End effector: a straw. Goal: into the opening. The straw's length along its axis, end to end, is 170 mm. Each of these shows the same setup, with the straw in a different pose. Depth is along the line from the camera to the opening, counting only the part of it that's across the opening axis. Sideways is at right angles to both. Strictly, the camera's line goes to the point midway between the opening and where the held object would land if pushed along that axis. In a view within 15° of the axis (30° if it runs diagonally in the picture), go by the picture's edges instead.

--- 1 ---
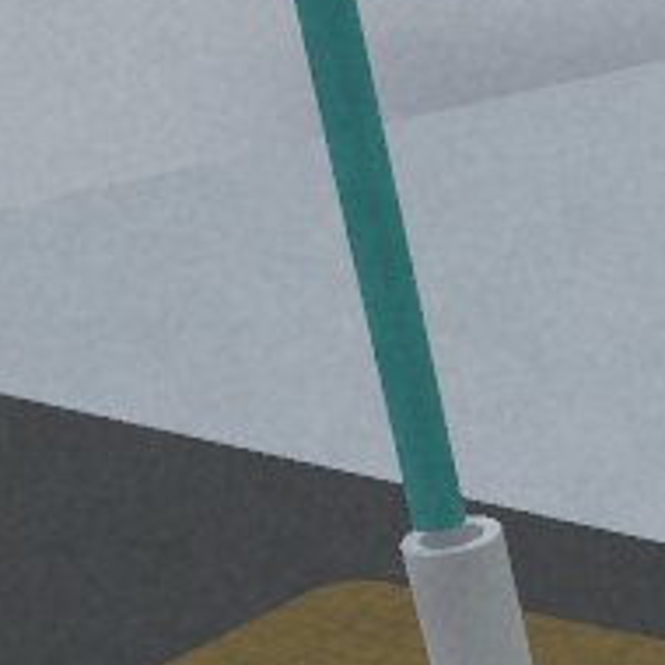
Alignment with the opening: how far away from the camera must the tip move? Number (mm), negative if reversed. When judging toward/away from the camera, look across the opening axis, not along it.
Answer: +5.4
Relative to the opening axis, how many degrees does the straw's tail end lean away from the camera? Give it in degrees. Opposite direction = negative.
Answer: +1

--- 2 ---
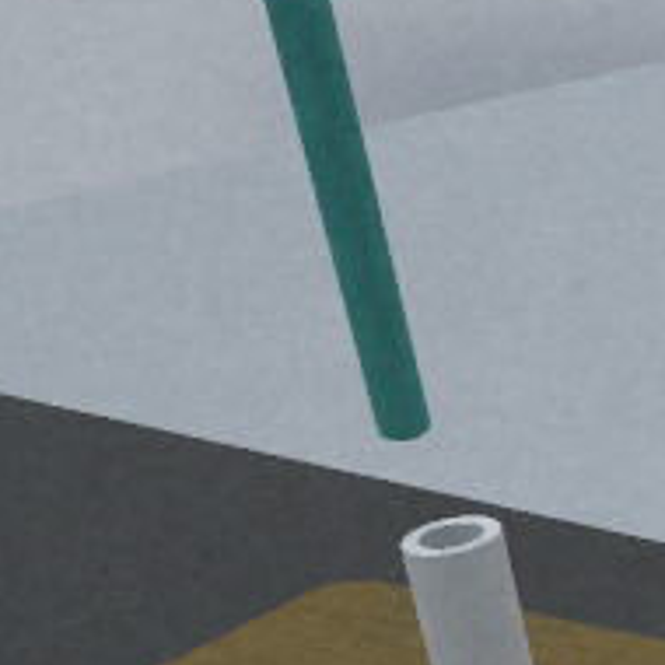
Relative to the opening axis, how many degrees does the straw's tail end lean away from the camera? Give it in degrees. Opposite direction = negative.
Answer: -18

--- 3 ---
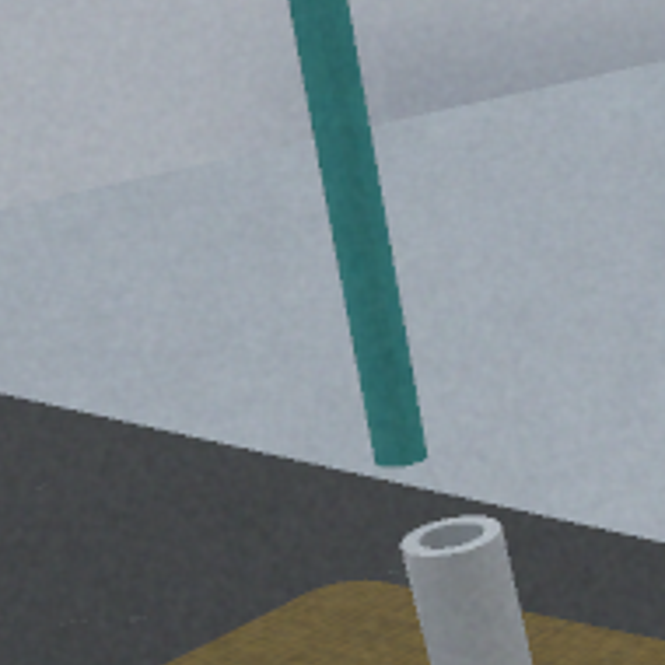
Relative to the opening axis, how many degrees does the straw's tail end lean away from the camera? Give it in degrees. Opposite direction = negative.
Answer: +1
